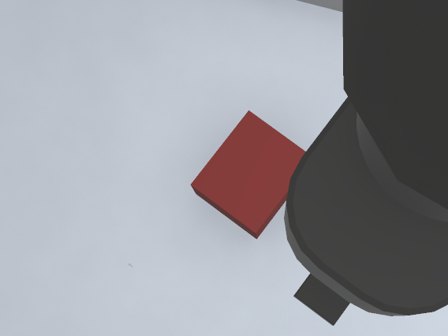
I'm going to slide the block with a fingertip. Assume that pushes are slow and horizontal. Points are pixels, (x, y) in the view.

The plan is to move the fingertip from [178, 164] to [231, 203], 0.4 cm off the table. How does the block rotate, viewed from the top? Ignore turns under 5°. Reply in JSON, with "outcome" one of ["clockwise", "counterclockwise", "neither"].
{"outcome": "counterclockwise"}
